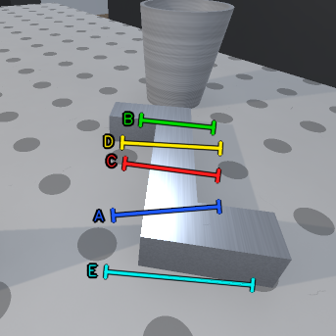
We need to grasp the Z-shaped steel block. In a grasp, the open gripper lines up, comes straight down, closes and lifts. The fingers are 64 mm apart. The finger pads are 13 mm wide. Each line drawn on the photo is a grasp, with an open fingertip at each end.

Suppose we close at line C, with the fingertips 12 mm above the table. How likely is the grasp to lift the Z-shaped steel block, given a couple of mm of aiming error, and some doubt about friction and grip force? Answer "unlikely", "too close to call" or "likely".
likely
